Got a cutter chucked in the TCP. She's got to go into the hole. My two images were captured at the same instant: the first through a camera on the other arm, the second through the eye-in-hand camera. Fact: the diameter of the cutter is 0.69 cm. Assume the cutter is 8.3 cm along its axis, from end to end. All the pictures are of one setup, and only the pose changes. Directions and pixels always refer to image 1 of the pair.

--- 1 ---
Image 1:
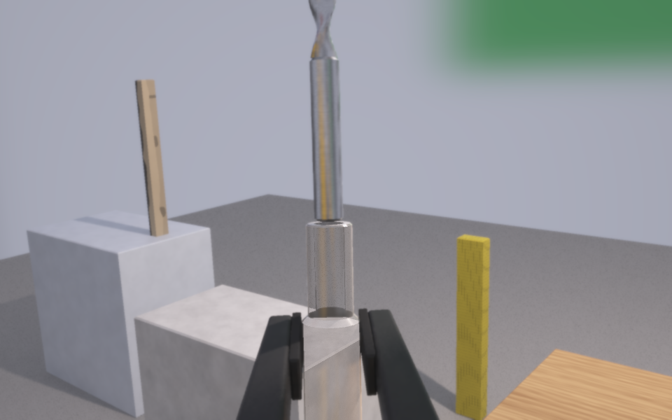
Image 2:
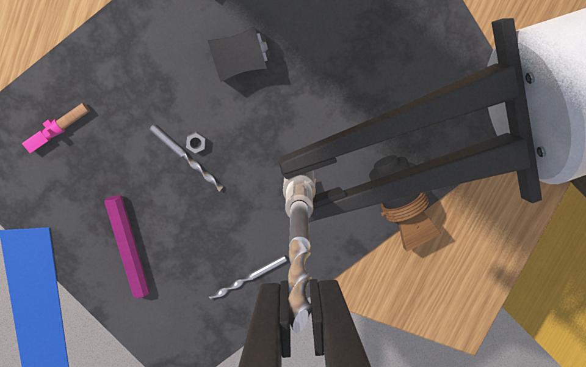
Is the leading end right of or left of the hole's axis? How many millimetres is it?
0.0 mm
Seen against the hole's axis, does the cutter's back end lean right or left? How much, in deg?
0°
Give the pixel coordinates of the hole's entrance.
(328, 223)

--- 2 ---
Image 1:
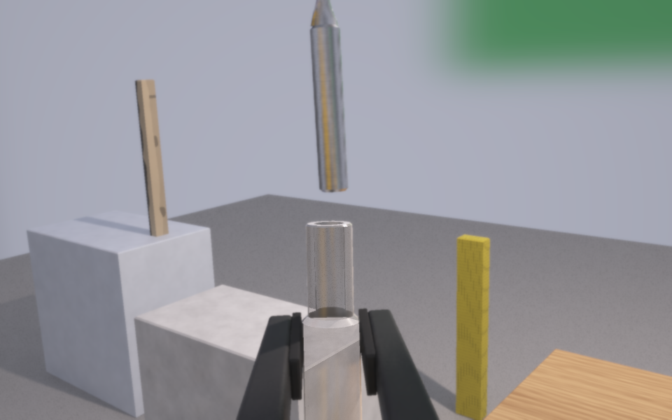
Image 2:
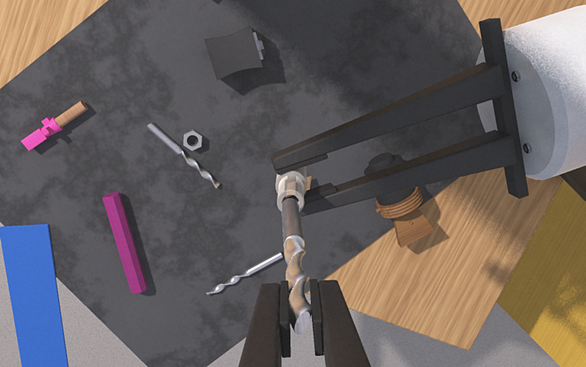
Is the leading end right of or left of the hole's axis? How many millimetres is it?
right, 1.3 mm
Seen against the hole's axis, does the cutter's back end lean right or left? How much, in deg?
left, 2°
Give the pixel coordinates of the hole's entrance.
(328, 223)

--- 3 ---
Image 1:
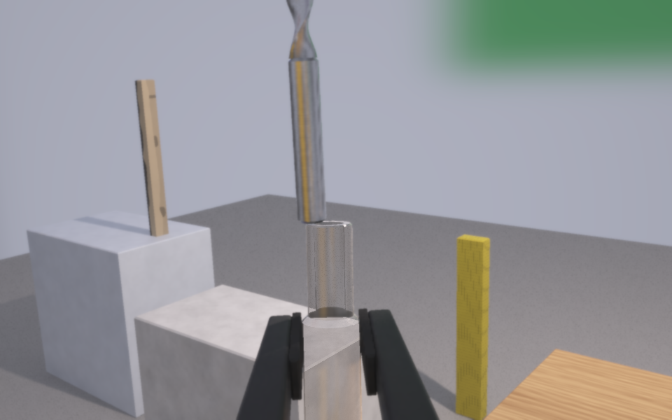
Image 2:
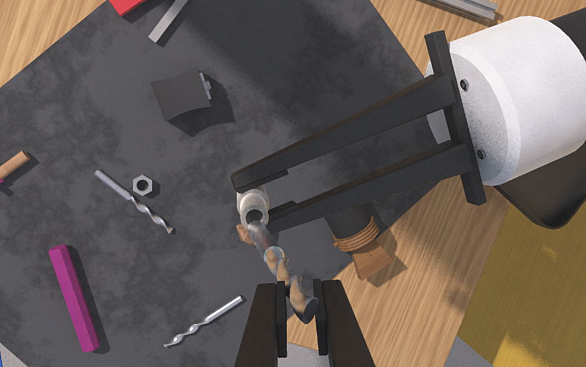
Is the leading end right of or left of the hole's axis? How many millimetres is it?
left, 3.9 mm
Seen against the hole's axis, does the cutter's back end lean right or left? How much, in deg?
left, 2°
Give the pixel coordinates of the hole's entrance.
(328, 223)

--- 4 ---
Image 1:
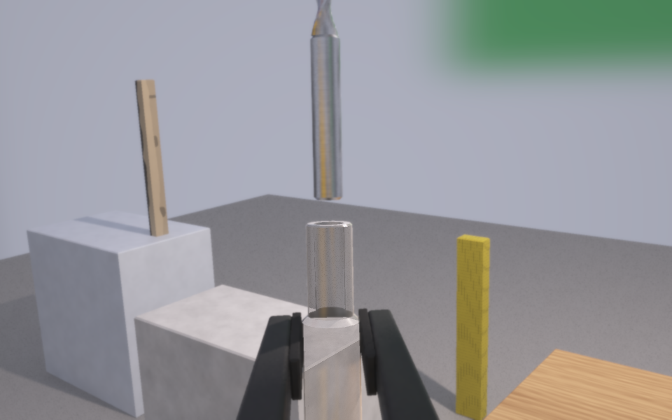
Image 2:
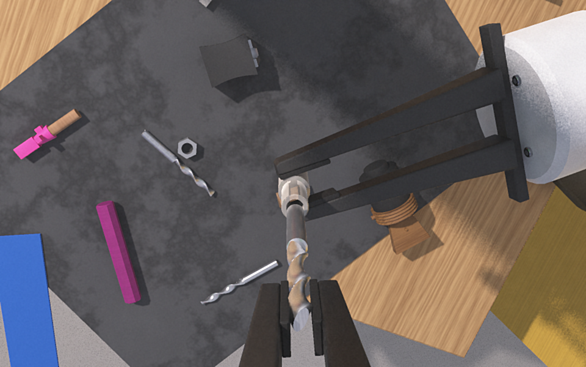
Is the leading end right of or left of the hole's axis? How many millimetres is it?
0.0 mm
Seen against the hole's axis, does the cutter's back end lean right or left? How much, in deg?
0°
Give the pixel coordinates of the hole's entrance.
(328, 223)
